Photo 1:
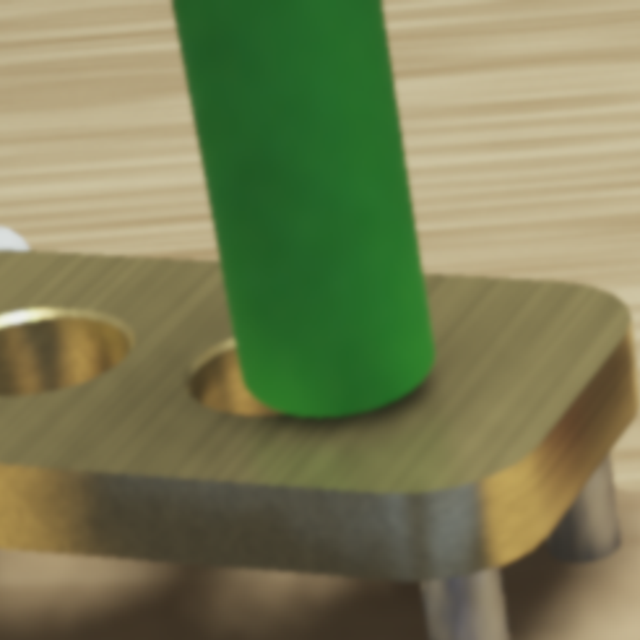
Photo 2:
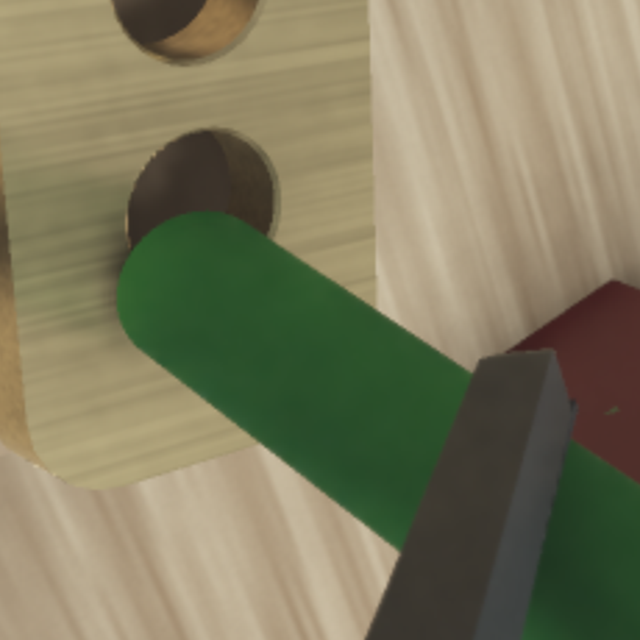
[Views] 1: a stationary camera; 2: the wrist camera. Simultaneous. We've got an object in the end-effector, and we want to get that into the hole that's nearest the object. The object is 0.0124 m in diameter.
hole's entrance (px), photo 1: (287, 368)
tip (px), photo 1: (338, 361)
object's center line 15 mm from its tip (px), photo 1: (303, 155)
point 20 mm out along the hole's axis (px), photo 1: (240, 74)
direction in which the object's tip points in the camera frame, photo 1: [0.06, 0.75, 0.66]
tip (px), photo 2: (196, 288)
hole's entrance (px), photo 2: (205, 213)
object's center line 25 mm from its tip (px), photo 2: (367, 411)
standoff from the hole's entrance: 2.0 mm
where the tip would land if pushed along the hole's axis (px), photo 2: (180, 281)
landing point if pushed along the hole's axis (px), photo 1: (342, 390)
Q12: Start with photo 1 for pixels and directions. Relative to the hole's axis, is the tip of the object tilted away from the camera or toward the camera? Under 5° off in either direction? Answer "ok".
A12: away
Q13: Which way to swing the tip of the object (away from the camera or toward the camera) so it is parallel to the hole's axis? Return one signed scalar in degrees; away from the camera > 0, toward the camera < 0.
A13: -8
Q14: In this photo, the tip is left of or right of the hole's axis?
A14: right
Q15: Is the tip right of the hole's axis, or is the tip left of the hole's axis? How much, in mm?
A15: right, 3.3 mm
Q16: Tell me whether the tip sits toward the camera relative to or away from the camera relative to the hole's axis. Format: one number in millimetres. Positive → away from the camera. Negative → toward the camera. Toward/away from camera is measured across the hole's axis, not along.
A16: -4.5
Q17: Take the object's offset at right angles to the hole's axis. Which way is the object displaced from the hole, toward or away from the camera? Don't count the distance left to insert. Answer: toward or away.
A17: toward
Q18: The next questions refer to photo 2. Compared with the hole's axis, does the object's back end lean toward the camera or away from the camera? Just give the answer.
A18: toward
